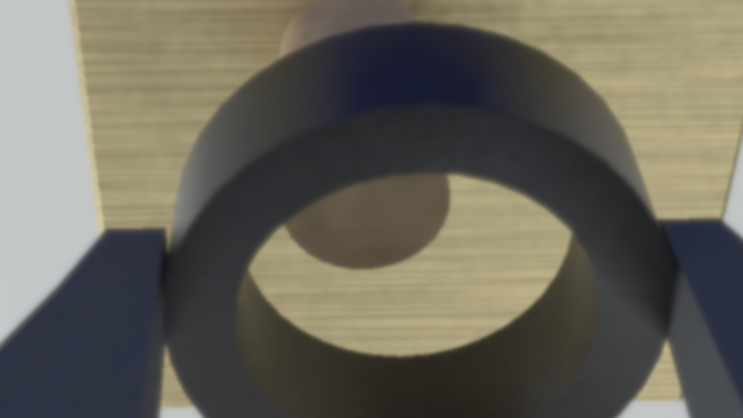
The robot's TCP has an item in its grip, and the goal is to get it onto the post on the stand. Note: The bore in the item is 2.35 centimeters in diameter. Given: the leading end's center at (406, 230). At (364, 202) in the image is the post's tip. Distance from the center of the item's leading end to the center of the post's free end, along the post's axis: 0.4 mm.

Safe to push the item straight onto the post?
Yes. It's lined up and straight, so push it straight on.
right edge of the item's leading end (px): (640, 207)
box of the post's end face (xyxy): [280, 131, 450, 269]
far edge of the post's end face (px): (372, 269)
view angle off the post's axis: 36 degrees
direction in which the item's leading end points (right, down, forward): [0.01, -0.62, 0.78]
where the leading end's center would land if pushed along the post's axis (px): (405, 226)
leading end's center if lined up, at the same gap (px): (365, 206)
